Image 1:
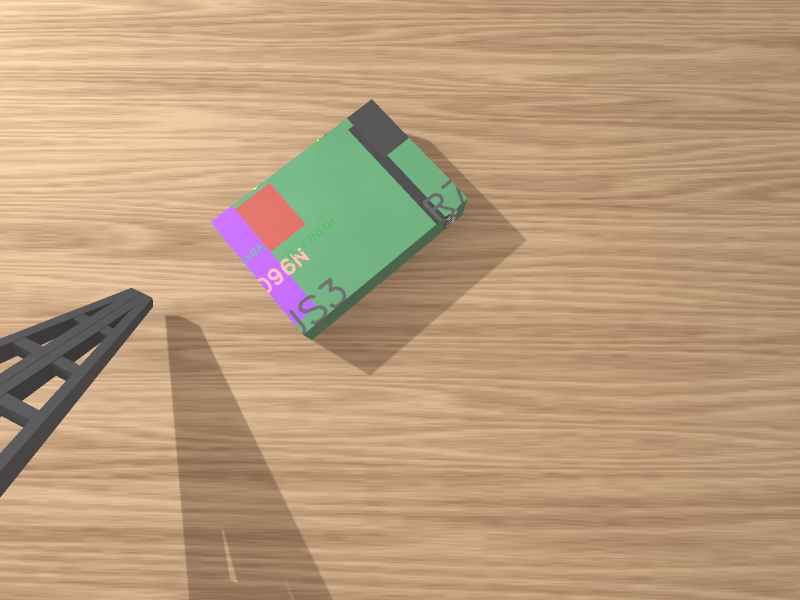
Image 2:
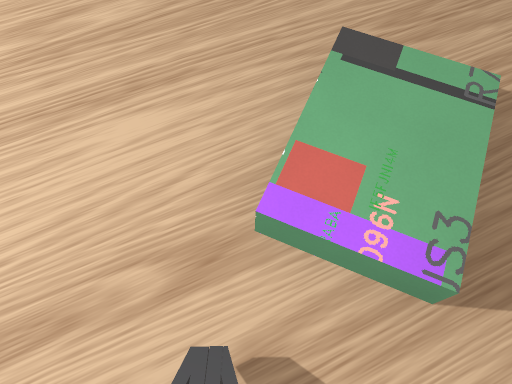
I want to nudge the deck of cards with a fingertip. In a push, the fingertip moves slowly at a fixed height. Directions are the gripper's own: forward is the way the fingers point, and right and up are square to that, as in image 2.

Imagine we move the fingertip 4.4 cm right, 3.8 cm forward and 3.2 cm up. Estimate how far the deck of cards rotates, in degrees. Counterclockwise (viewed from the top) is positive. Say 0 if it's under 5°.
0

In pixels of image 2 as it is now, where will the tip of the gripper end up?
(351, 184)
